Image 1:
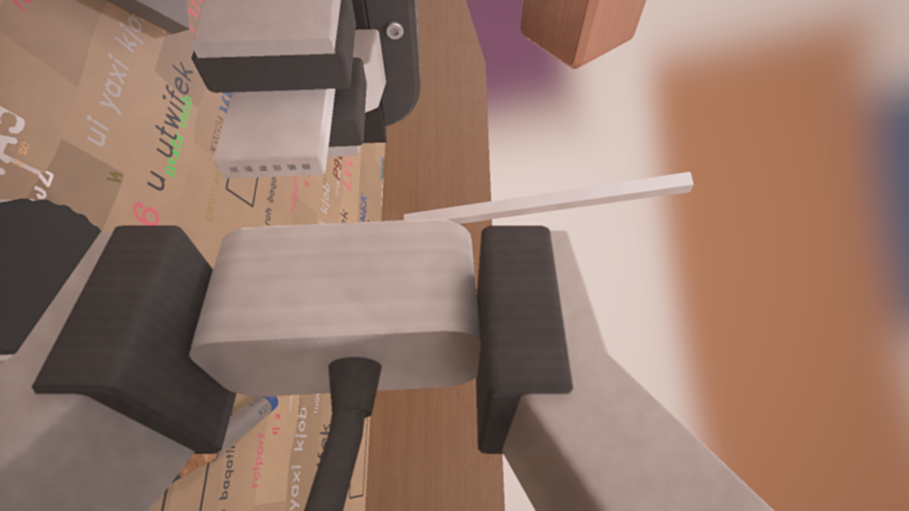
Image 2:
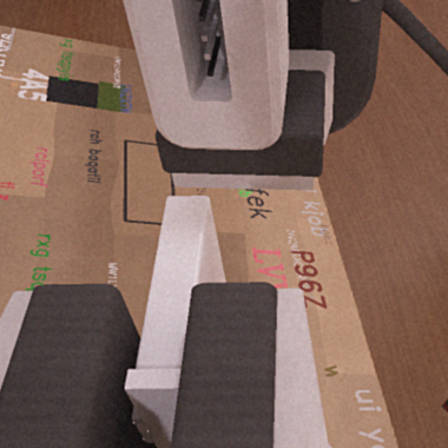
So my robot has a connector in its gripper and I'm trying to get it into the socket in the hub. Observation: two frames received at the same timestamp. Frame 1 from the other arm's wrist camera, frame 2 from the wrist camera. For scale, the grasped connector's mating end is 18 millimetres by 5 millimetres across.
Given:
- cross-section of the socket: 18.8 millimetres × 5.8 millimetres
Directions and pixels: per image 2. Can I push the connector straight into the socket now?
No. Tilt the connector's tail end 3 degrees left, pivoting on its leading end. Shift the connector 5 mm left and 16 mm closer to the camera. Then push it straight in.
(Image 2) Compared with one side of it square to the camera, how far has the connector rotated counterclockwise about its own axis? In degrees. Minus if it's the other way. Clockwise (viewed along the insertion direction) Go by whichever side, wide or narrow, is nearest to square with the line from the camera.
14
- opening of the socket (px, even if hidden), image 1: [362, 255]
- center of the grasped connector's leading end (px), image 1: [270, 168]
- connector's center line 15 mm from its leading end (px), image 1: [281, 109]
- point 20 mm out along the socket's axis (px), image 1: [369, 162]
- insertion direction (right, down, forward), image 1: [0.06, 0.82, -0.57]
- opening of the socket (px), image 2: [201, 35]
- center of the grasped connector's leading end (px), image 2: [199, 246]
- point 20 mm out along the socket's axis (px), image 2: [174, 138]
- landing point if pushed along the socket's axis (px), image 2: [219, 147]
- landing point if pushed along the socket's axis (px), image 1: [248, 261]
